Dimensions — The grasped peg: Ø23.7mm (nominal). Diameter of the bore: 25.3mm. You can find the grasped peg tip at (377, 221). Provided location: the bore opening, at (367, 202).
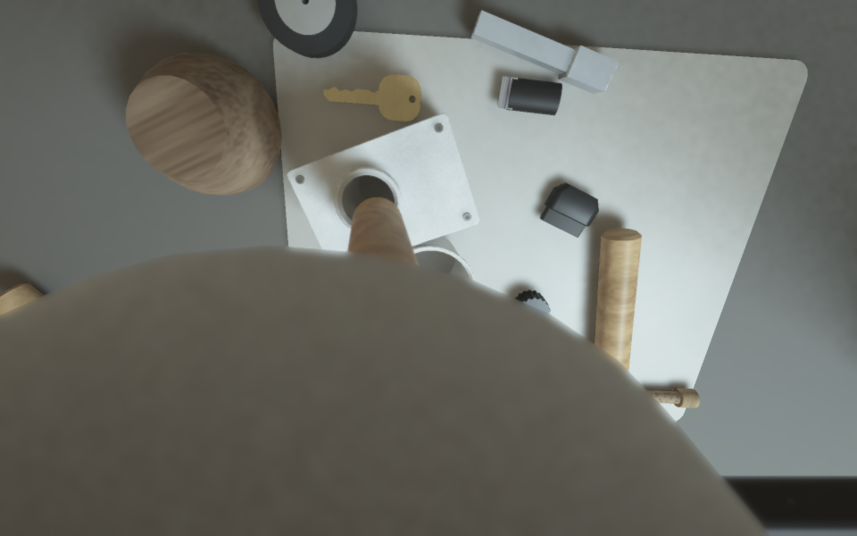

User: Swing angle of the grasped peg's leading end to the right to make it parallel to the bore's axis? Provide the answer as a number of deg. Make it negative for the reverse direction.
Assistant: 8
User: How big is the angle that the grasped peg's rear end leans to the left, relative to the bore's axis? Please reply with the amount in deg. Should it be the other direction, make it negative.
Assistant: -8
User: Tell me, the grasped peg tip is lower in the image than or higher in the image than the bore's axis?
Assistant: lower
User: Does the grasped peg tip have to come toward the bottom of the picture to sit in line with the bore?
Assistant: no
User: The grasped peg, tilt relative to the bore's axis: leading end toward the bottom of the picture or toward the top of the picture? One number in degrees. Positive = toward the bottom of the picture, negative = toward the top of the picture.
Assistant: -1
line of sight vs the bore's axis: 14 degrees
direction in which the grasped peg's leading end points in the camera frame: [-0.14, -0.37, 0.92]
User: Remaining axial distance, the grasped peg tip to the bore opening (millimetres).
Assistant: Hard to tell from nearly end-on: about 0 to 10 mm. A side view would settle it.
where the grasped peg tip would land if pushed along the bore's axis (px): (378, 220)
